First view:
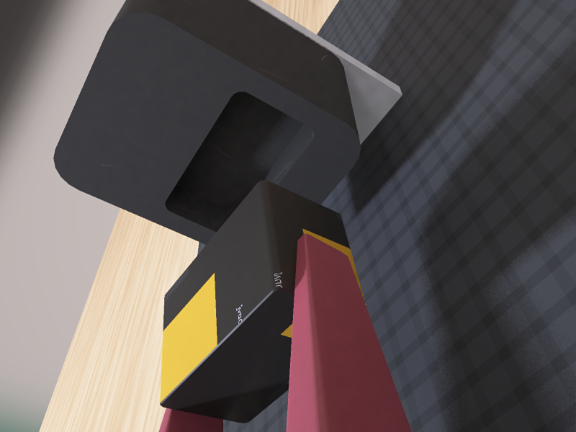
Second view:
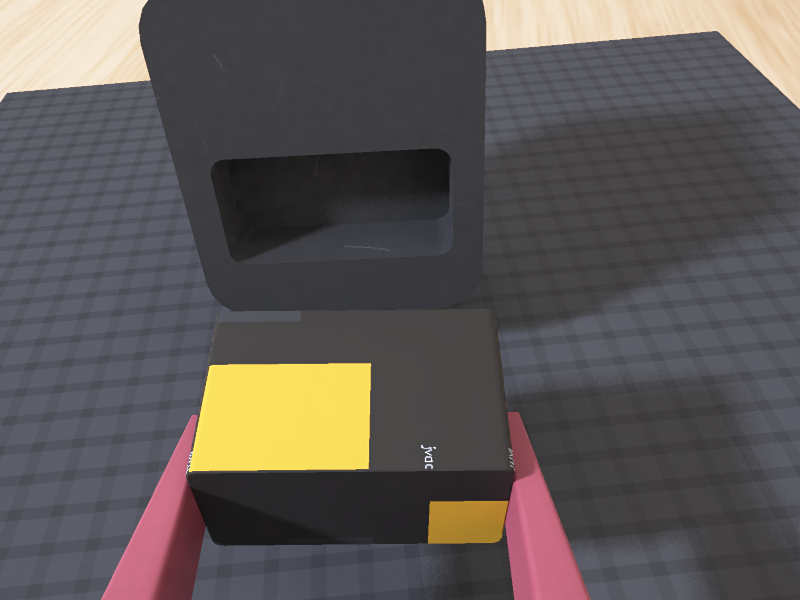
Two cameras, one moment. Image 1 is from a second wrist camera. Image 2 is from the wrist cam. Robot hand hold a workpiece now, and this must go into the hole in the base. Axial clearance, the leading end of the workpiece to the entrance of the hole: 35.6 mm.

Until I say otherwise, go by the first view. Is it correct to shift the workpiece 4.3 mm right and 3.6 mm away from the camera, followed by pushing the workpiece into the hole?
No. That move goes the wrong way. Tilt the workpiece's tail end 7° left and 4° towards the camera, pivoting on its leading end. Roll it 3° counterclockwise, as seen from its tail end. Shift the workpiece 4.3 mm left and 3.6 mm away from the camera. Then slide it straight in.
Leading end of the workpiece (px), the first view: [248, 258]
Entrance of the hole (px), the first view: [236, 171]
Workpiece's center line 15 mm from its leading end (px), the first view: [254, 316]
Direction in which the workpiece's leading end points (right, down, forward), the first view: [-0.12, -0.69, 0.71]
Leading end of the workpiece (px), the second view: [359, 353]
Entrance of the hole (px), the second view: [336, 209]
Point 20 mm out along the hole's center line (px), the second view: [329, 277]
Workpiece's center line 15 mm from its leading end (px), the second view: [356, 439]
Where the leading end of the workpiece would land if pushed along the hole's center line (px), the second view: [365, 218]
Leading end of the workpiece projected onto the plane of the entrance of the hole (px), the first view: [253, 161]
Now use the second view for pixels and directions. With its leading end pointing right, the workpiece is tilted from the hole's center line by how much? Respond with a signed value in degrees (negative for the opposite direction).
-1
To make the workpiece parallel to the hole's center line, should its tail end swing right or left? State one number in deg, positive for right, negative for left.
-1
